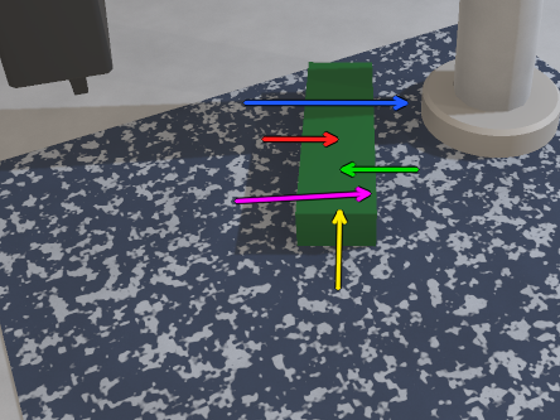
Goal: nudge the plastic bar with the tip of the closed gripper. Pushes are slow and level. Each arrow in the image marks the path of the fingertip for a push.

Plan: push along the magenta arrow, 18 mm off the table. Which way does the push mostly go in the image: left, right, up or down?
right

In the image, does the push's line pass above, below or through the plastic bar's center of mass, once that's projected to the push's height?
Below it

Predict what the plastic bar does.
It slides, and turns counterclockwise by about 25° (seen from above).
